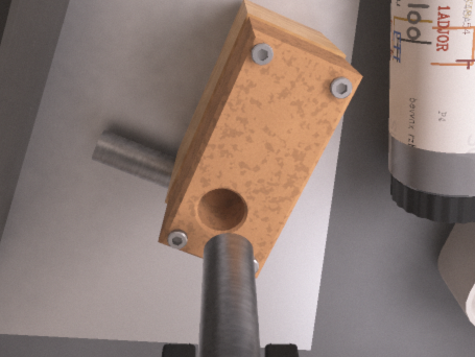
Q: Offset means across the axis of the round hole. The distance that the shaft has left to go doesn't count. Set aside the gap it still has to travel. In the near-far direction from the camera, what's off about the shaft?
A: It's too far from the camera.
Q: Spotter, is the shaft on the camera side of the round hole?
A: No
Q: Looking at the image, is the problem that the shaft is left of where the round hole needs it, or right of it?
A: It's right of it.
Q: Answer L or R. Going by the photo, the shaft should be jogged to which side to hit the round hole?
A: L
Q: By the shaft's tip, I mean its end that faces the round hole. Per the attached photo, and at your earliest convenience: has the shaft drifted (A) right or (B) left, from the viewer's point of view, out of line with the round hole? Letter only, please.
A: A
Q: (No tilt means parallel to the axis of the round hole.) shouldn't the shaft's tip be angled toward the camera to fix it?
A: no
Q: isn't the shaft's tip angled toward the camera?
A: yes
